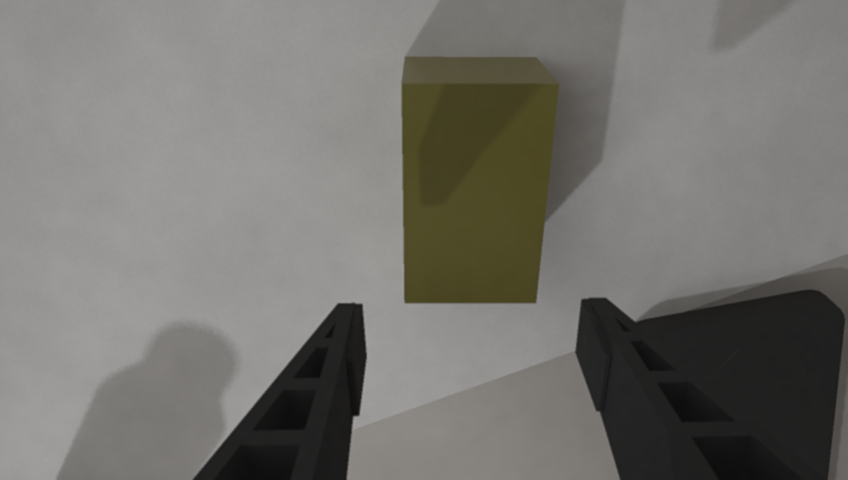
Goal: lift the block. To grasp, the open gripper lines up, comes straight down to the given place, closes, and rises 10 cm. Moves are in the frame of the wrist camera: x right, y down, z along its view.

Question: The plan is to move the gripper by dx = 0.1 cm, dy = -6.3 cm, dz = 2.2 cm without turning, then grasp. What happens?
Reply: It's held firmly, and lifts cleanly.

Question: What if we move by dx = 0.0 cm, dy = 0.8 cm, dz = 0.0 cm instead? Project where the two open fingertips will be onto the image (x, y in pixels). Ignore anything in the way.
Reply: (363, 363) and (576, 359)

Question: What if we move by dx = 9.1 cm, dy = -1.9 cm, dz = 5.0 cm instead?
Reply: (654, 252) and (814, 248)
